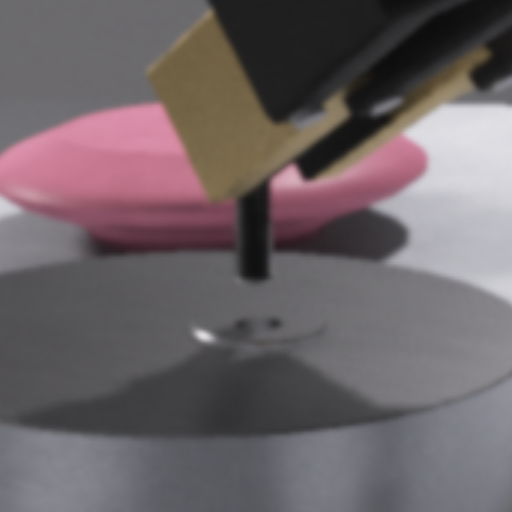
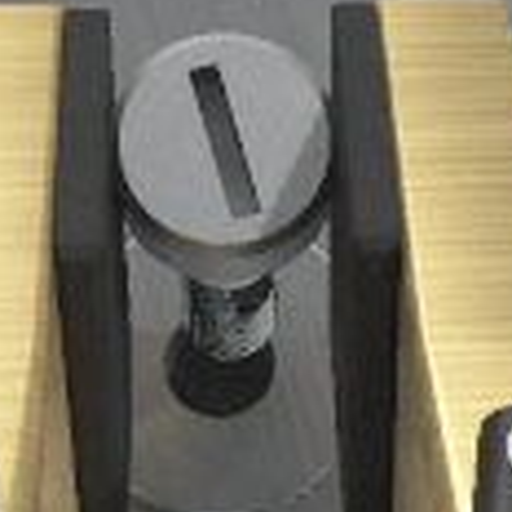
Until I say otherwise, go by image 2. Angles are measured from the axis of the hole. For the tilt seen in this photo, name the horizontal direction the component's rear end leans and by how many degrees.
Right, 1.5°

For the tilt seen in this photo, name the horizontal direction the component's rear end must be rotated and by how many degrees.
Left, 1.5°

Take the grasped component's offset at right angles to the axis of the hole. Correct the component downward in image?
Yes

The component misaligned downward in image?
No

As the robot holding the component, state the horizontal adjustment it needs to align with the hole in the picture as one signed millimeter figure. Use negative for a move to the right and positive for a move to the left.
+0.9 mm

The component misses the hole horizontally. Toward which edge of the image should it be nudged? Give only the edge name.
left
